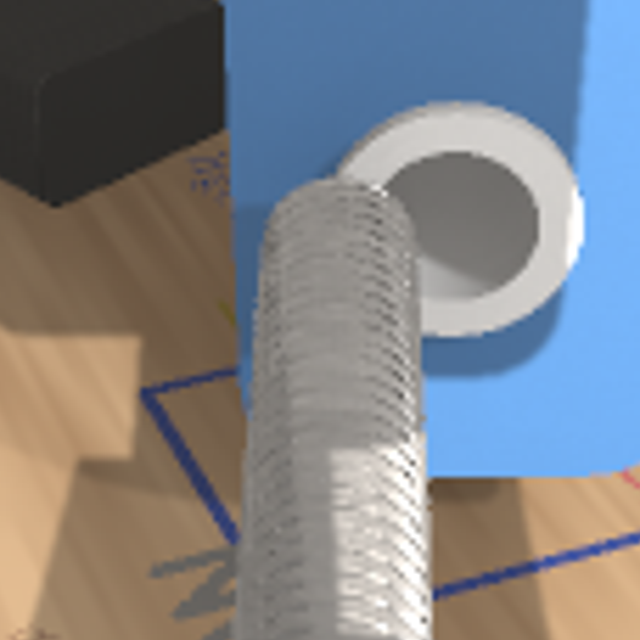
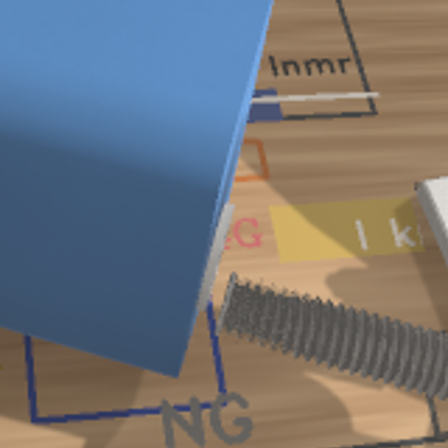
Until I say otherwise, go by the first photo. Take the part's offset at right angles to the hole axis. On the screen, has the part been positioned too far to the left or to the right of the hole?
It has been positioned too far to the left.
